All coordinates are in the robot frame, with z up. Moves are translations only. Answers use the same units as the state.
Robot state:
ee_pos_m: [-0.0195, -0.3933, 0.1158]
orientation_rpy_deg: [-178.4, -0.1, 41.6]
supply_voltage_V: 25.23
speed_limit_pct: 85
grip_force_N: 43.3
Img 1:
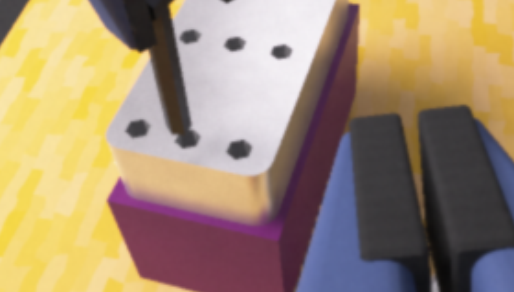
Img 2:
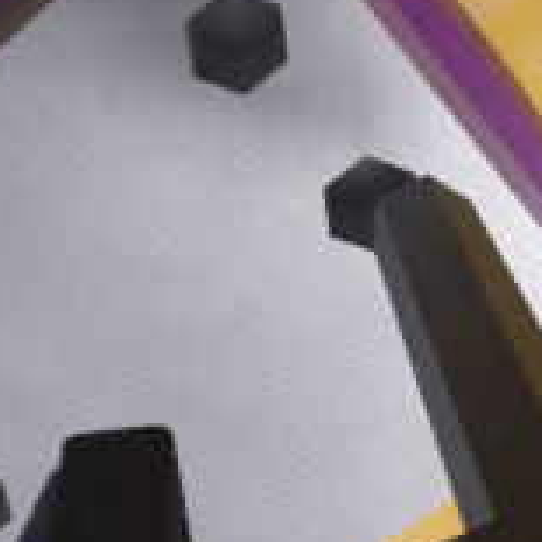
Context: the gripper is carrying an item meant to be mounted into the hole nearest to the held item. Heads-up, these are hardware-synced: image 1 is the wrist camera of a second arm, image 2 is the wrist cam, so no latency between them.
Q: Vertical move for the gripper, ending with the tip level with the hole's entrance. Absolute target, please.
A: [-0.0195, -0.3933, 0.1046]
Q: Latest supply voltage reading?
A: 25.23 V
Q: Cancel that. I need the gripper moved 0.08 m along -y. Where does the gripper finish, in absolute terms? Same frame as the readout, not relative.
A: [-0.0195, -0.4733, 0.1158]
